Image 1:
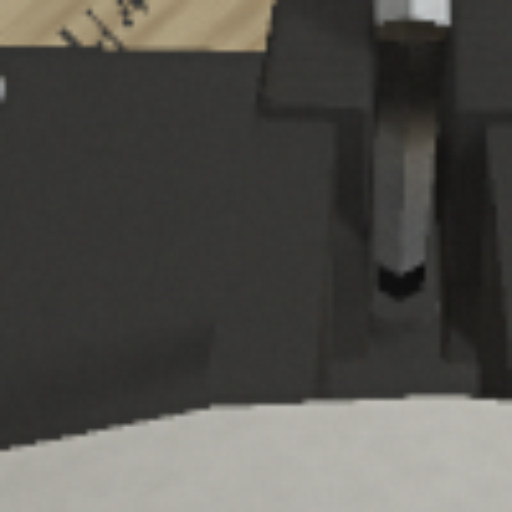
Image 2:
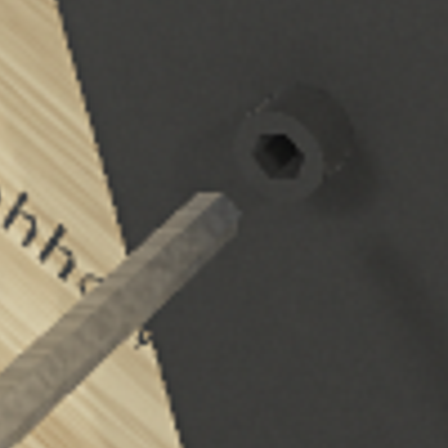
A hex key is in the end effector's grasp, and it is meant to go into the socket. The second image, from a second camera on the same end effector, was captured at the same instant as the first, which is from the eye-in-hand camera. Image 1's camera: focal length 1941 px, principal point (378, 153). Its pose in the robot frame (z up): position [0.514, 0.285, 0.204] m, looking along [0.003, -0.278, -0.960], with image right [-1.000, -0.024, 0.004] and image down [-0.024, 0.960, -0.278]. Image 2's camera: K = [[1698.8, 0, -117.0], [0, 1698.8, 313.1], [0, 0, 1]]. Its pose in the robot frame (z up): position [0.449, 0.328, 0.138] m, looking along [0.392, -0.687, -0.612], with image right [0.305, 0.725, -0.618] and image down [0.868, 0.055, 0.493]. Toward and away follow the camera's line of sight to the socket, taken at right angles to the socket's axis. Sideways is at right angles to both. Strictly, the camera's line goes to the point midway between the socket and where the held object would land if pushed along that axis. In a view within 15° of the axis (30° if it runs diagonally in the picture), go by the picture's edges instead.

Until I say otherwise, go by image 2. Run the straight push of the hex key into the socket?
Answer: Yes. It's lined up and straight, so slide it straight in.
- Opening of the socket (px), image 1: (400, 275)
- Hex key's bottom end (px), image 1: (400, 249)
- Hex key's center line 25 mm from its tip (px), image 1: (403, 183)
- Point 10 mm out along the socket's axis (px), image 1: (401, 253)
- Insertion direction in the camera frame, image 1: [0.00, 0.28, 0.96]
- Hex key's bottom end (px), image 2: (218, 212)
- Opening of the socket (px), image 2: (277, 156)
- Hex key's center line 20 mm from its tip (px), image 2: (103, 319)
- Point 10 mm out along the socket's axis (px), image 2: (227, 203)
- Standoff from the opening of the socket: 0.0117 m
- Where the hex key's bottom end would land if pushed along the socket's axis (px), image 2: (278, 157)
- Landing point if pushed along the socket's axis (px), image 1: (399, 275)
